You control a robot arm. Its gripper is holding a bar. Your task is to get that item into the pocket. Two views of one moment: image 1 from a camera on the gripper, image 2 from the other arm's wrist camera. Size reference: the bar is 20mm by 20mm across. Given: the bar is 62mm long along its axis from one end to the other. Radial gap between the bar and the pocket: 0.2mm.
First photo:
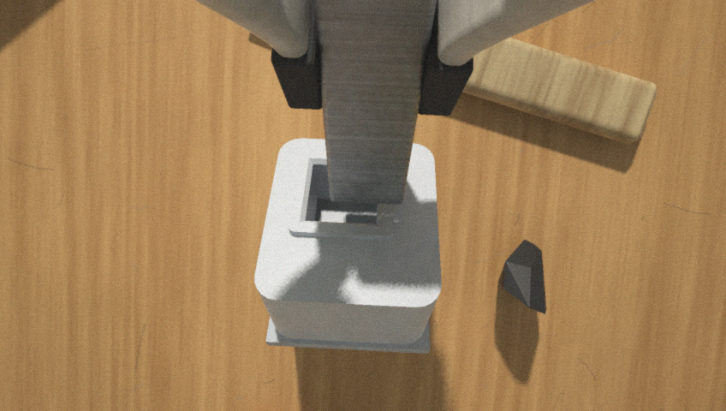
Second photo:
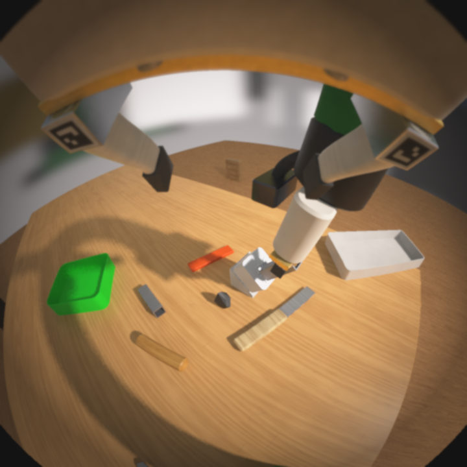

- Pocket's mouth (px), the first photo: (343, 190)
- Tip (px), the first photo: (367, 173)
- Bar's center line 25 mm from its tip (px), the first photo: (370, 108)
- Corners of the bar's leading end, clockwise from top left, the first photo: (334, 145), (402, 148), (403, 204), (329, 201)
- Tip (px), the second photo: (266, 272)
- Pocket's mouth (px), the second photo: (266, 269)
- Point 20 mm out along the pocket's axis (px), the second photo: (274, 266)
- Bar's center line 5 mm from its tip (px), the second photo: (268, 271)
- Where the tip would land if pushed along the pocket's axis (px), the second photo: (264, 273)
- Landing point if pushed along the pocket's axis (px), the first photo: (367, 186)
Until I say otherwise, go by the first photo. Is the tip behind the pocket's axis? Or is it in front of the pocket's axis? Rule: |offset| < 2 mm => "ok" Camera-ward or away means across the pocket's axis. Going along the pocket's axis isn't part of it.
ok
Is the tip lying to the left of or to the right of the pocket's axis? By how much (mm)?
7 mm right
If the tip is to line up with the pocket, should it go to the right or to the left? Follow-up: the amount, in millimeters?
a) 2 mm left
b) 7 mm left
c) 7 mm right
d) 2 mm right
b
